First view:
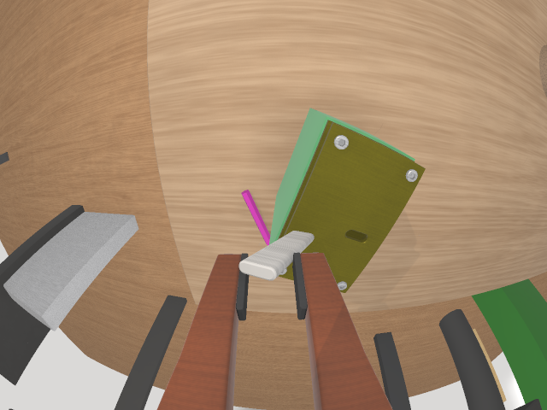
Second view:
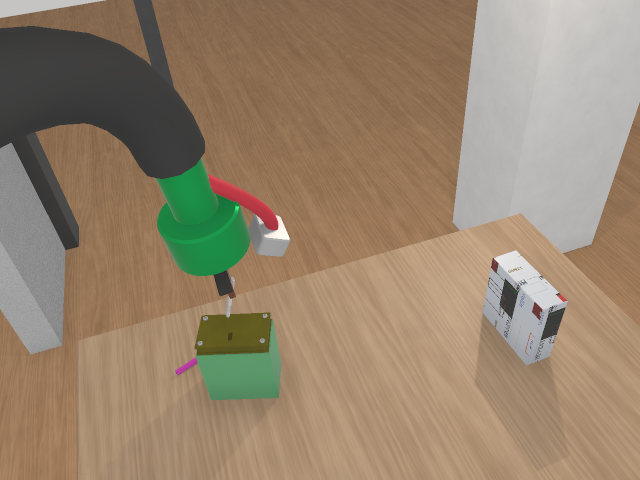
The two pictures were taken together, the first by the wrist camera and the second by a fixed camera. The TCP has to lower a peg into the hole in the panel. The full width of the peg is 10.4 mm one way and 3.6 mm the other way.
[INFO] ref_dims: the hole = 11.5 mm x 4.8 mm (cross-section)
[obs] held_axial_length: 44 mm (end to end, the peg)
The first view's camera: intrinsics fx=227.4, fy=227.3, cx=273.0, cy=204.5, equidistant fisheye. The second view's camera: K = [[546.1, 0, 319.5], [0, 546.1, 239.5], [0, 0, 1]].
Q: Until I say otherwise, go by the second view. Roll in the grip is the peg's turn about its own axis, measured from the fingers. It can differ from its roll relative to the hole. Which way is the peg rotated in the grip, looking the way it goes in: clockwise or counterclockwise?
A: clockwise

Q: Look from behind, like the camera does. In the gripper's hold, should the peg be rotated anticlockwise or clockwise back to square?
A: It should be rotated anticlockwise by 6.8 degrees.

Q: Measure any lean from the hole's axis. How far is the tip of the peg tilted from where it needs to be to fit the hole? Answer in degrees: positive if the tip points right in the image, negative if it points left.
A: -20.9°

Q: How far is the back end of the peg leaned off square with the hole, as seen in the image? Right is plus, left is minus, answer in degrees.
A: 20.9°

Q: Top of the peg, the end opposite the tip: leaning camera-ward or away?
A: Away

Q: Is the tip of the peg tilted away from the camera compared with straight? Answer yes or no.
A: no

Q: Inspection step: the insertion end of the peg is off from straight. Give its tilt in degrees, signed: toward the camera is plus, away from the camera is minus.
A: 19.3°

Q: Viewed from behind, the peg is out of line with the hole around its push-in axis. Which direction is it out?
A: Counterclockwise

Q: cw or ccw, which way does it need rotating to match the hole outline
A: cw

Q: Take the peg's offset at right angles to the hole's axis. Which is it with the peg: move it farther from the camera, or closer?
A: Move it closer to the camera, 25.6 mm.
